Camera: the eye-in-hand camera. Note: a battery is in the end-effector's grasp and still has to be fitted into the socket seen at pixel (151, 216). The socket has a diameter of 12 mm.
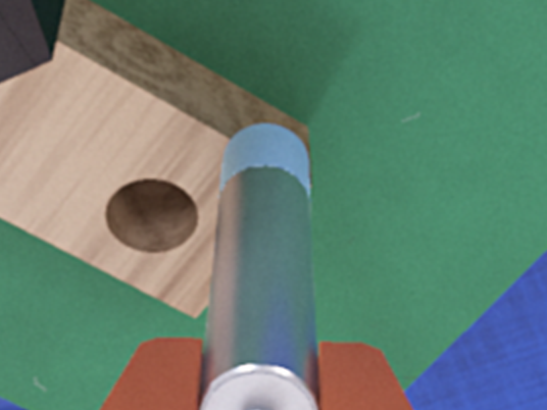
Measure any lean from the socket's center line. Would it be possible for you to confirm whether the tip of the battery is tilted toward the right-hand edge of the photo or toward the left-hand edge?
It is tilted toward the right-hand edge.

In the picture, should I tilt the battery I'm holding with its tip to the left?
Yes

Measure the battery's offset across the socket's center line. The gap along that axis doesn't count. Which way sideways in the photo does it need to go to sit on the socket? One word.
left

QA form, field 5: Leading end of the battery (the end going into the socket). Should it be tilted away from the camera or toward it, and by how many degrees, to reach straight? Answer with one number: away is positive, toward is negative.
-8.4°

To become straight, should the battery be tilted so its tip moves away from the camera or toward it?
It should be tilted so its tip moves toward the camera.

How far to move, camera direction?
11.4 mm away from the camera.

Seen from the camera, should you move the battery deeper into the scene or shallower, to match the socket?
Deeper
